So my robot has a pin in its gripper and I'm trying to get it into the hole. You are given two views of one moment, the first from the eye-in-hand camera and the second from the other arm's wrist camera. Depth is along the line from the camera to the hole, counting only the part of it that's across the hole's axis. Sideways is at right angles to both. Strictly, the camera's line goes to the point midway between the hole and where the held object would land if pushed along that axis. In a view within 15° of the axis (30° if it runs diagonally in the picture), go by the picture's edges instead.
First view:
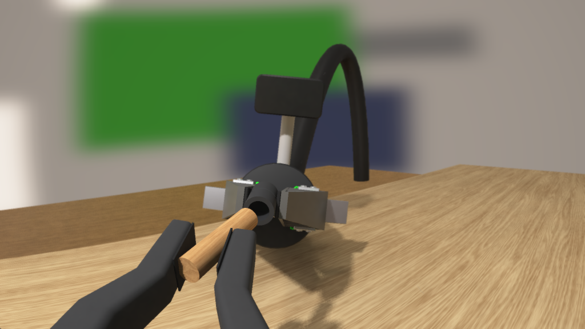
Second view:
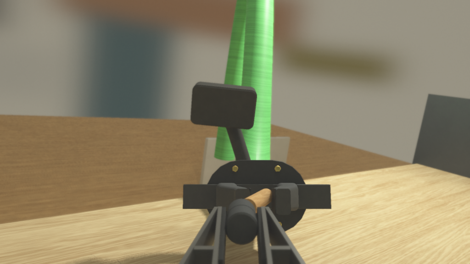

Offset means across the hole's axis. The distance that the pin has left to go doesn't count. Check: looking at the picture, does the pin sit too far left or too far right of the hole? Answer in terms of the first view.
Too far left

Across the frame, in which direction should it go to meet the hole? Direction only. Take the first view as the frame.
right

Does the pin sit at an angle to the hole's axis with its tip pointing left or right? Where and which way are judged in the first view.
right

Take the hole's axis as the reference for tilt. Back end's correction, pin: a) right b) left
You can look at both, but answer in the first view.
a

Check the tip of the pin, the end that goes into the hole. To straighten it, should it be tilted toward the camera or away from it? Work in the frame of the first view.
Away from it

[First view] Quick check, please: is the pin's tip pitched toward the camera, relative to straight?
Yes
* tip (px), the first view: (247, 218)
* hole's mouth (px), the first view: (258, 211)
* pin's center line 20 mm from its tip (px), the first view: (222, 239)
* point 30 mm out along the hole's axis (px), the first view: (247, 241)
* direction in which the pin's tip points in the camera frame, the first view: [0.35, -0.26, 0.90]
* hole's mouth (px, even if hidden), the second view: (241, 212)
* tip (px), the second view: (247, 207)
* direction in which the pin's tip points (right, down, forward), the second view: [-0.31, -0.04, -0.95]
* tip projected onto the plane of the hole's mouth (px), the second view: (248, 212)
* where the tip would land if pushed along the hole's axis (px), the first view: (251, 210)

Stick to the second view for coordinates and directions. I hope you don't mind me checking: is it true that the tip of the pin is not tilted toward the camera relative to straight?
No

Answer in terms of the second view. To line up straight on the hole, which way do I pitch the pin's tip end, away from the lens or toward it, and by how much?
Away from the lens, 6°
